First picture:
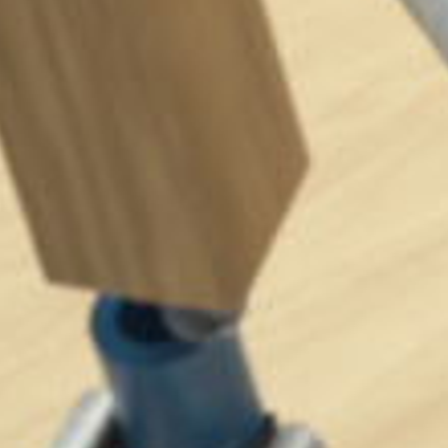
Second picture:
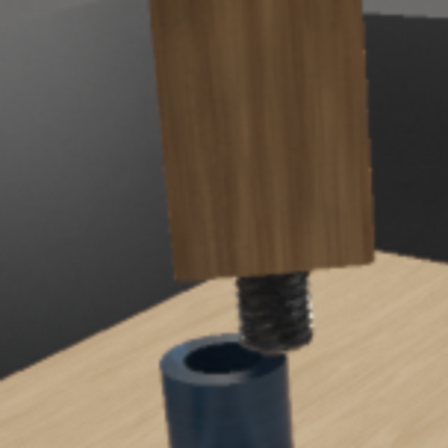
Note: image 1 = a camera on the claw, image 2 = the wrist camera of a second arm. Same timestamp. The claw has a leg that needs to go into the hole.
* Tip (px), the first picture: x=208, y=309
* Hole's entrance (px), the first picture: x=157, y=310
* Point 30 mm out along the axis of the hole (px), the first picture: x=90, y=104
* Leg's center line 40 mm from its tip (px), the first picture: x=117, y=24
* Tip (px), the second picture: x=276, y=340
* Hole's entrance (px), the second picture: x=223, y=358
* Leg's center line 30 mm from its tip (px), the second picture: x=259, y=110
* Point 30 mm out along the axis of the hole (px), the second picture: x=202, y=130
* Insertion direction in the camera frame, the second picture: [0.07, 0.89, 0.45]
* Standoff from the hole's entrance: 1.9 mm
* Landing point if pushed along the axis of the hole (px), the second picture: x=277, y=354
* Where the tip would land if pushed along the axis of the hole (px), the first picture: x=212, y=321
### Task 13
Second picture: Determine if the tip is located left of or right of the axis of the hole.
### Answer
Right
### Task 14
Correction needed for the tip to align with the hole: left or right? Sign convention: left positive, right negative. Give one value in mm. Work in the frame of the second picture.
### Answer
+7.1
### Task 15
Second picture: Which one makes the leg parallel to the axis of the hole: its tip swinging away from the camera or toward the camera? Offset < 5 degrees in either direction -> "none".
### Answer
none
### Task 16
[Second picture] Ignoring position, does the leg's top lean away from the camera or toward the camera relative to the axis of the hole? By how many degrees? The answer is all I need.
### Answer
0 degrees
